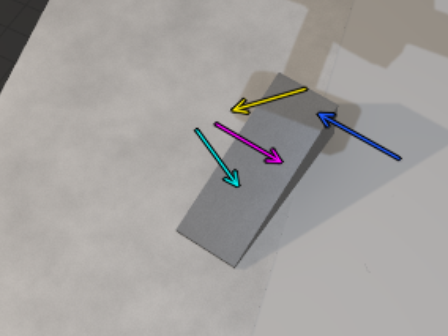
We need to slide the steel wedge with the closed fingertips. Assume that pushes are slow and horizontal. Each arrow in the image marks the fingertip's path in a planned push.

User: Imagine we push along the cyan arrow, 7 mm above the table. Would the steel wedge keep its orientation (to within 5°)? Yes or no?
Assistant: No

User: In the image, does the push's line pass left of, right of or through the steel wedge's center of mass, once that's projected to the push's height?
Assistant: Left of it

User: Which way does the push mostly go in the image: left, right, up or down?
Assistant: down
